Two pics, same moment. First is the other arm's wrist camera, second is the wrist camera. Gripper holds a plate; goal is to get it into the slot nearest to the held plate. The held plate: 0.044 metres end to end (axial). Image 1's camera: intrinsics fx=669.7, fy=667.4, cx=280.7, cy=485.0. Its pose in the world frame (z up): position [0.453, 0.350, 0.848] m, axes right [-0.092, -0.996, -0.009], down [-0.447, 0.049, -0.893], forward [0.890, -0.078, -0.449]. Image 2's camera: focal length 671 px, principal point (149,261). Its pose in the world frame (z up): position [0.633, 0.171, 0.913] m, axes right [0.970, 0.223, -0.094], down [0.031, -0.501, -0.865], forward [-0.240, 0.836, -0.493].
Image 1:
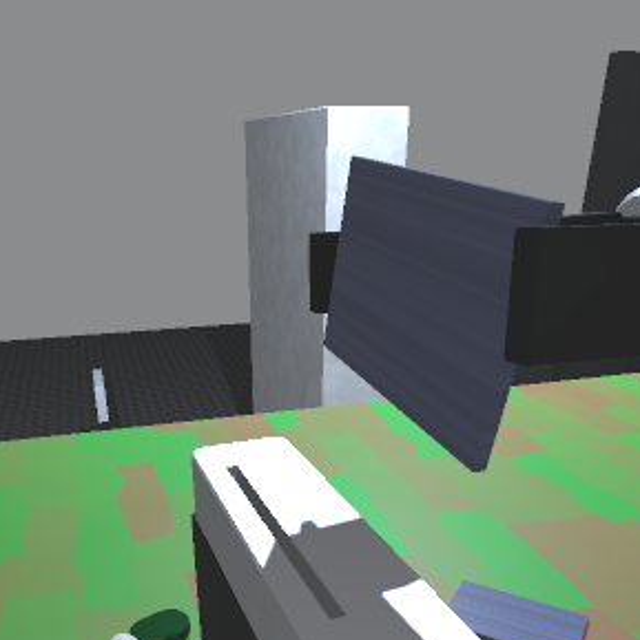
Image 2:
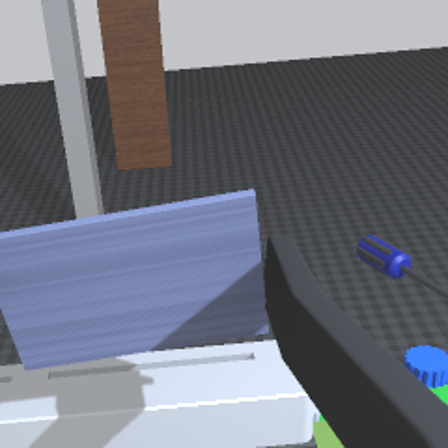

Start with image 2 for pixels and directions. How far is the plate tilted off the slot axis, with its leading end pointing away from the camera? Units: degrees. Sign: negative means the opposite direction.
6
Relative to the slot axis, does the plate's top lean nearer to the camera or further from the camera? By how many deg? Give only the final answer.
6 degrees nearer
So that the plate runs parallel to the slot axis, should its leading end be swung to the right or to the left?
Left
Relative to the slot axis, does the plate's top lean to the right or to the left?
Left
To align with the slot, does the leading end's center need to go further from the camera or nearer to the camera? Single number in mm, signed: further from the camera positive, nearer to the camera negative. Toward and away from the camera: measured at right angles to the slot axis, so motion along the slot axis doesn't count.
26.8
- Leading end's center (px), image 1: (389,397)
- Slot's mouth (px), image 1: (274,527)
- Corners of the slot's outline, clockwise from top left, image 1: (225,467), (237,465), (346,615), (330,619)
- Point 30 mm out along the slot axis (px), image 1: (272,399)
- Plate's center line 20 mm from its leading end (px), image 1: (408,305)
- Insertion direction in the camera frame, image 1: [0.01, 0.89, 0.45]
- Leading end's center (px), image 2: (145,349)
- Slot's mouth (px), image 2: (151,365)
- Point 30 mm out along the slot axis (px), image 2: (142,289)
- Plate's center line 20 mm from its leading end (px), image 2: (131,293)
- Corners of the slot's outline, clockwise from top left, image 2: (48,372), (253,353), (255,359), (47,378)
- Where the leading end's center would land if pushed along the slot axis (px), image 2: (154,422)
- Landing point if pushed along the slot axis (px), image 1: (381,506)
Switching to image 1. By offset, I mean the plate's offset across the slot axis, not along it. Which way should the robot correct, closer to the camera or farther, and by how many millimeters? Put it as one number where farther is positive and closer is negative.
-11.2 mm
